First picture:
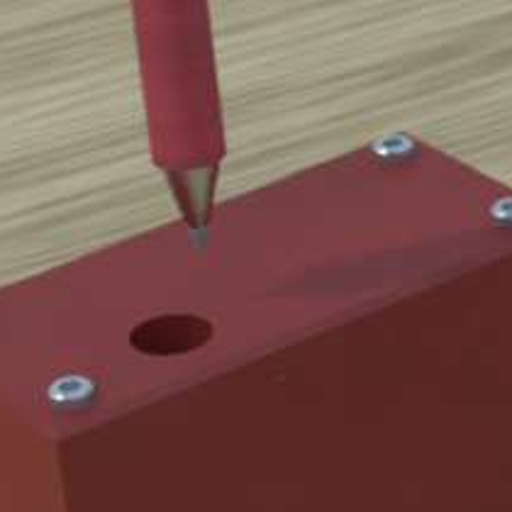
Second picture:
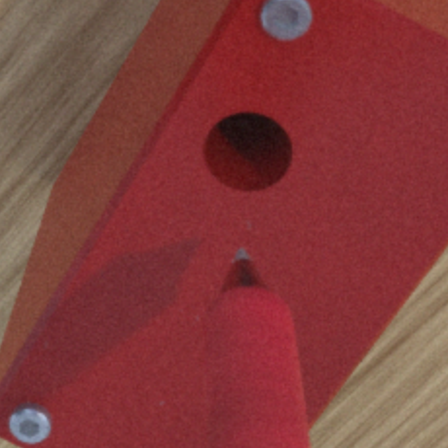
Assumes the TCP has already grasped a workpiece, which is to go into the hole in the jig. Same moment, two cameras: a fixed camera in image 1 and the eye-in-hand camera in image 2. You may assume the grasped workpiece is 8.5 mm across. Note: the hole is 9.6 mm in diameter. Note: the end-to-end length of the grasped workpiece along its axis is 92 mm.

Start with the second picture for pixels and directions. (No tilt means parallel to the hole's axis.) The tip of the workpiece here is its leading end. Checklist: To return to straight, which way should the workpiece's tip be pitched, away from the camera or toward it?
The tip should be pitched 5° away from the camera.
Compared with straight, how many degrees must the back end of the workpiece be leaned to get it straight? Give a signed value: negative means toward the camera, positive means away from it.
-5°
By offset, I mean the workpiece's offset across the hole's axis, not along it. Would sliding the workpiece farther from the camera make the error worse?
Yes
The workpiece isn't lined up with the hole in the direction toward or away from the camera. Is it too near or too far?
Too far
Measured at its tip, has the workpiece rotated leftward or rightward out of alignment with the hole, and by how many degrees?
Leftward, 3°
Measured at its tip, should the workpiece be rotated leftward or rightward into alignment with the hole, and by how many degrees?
Rightward, 3°
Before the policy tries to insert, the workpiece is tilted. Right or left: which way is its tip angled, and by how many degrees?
Left, 3 degrees
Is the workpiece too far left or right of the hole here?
left
